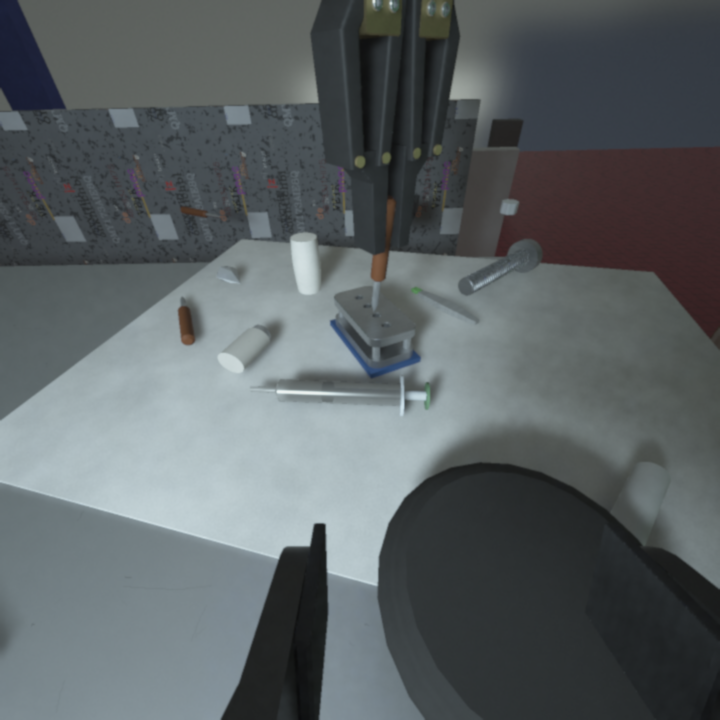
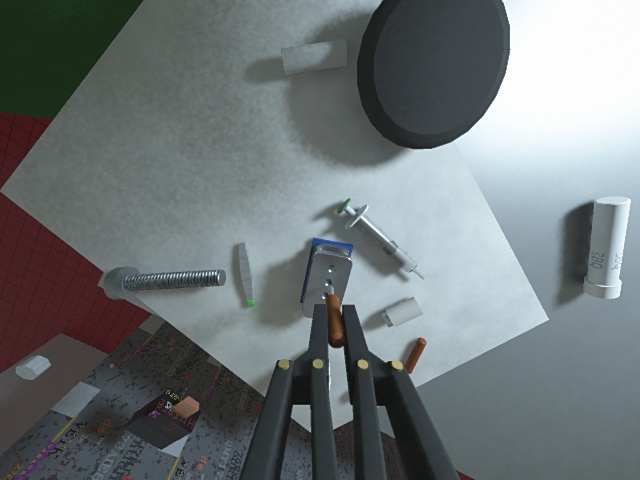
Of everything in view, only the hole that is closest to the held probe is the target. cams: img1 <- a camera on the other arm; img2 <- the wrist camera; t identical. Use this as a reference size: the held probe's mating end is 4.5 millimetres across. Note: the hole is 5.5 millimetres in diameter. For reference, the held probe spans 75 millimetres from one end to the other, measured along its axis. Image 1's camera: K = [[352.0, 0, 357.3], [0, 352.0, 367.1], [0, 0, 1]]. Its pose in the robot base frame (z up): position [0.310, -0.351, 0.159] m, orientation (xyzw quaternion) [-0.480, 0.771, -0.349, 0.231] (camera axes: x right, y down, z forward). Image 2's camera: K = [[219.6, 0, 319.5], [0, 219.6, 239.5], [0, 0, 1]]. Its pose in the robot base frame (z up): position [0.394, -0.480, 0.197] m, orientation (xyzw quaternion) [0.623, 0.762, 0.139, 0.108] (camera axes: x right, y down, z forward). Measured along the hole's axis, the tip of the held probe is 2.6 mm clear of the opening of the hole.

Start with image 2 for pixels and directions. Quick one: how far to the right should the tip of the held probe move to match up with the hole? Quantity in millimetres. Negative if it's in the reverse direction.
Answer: -1
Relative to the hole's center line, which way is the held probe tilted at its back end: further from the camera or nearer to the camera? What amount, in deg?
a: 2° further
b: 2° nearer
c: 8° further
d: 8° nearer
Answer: d
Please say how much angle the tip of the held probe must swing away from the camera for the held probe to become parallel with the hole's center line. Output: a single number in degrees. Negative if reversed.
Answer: -8
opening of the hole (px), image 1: [376, 314]
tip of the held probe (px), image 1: [373, 311]
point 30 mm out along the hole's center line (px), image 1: [377, 274]
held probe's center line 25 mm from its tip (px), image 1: [377, 279]
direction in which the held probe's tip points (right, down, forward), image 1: [-0.06, 0.68, 0.73]
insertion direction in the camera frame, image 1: [0.02, 0.76, 0.65]
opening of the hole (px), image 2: [328, 282]
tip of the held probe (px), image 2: [330, 285]
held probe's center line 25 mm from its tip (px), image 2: [331, 298]
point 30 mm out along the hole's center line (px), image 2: [330, 303]
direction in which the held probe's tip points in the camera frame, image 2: [0.00, -0.22, 0.98]
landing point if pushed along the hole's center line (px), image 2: [330, 283]
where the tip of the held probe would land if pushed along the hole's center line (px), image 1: [373, 314]
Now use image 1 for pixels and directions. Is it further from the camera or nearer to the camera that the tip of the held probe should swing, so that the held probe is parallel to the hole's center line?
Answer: nearer
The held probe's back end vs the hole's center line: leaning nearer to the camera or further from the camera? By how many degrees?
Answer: 6° nearer
